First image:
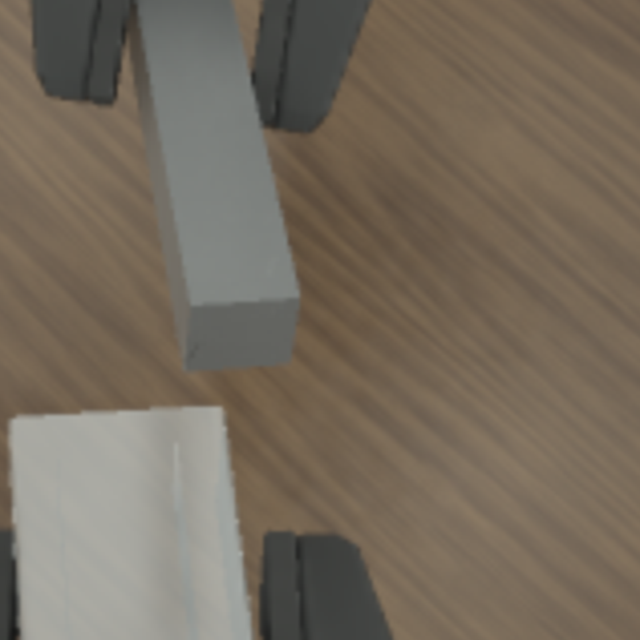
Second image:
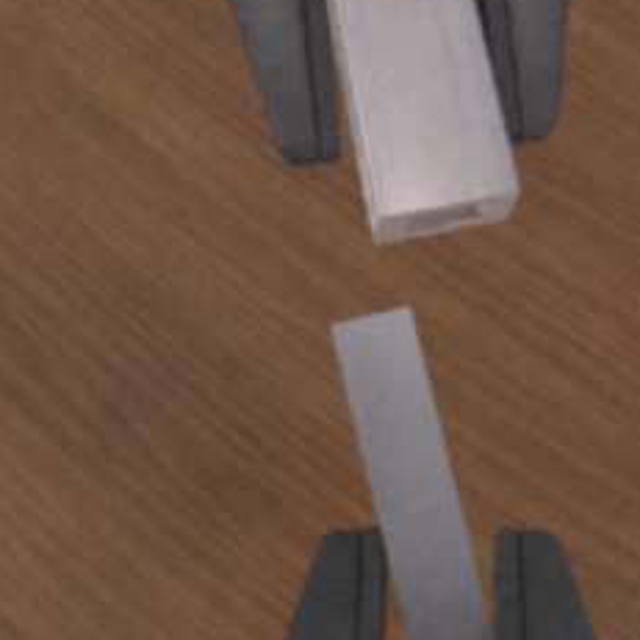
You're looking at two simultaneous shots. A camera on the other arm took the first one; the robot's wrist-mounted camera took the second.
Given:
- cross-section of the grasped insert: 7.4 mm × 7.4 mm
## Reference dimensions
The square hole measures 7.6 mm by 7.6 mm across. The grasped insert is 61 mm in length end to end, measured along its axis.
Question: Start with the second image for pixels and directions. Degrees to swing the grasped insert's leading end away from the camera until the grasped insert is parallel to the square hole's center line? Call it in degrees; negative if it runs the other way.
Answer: 5
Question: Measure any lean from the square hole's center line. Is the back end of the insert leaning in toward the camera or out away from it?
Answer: away
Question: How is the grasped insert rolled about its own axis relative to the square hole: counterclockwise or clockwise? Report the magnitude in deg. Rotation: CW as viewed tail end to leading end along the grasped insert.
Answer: counterclockwise, 2°
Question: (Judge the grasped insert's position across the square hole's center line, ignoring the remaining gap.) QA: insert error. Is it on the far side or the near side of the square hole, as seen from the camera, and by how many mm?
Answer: Near side, 2.7 mm
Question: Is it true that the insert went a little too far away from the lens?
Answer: No
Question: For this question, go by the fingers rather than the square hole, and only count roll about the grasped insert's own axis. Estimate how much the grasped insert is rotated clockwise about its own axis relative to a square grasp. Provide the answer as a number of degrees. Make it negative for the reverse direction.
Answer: 2
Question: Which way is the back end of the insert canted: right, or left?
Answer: It's canted right.
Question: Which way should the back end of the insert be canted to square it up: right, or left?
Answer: It should be canted left.
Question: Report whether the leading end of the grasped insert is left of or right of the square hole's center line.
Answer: left
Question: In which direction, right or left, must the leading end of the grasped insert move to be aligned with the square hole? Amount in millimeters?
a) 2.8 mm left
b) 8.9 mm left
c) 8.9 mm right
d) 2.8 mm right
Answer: c
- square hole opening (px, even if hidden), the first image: (115, 464)
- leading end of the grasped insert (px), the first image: (241, 335)
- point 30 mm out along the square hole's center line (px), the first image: (85, 118)
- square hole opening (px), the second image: (445, 218)
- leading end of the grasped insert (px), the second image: (370, 317)
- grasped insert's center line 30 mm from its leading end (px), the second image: (448, 624)
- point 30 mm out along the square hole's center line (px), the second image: (514, 522)
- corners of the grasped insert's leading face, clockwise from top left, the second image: (330, 324), (409, 306), (408, 310), (333, 327)
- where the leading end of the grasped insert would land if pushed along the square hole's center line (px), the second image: (352, 232)
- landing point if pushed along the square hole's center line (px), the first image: (255, 438)
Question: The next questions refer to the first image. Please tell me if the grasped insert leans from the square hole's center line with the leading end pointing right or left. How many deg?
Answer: right, 2°
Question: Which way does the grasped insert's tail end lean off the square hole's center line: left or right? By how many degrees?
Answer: left, 2°
